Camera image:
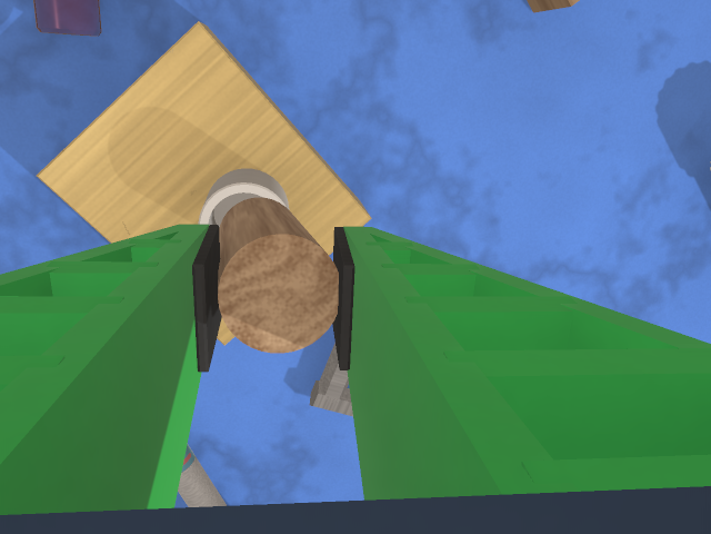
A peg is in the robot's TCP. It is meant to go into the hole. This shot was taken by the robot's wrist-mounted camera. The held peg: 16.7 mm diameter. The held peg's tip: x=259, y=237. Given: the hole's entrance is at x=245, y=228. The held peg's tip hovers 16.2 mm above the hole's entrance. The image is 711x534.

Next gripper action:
Tilt the peg's rear end 3.7° to the left and 6.9° away from the viewer, pivoting on its tip. Move the peg 3.2 mm to the left and 2.9 mm away from the viewer. Then guide it straight in.

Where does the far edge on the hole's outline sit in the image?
x=243, y=262

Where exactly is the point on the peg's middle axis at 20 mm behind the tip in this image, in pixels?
x=267, y=257

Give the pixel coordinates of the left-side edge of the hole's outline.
x=208, y=225

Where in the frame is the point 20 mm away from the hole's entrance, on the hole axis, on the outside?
x=242, y=255

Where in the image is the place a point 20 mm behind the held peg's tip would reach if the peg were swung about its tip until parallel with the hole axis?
x=258, y=270

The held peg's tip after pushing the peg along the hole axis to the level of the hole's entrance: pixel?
x=260, y=217
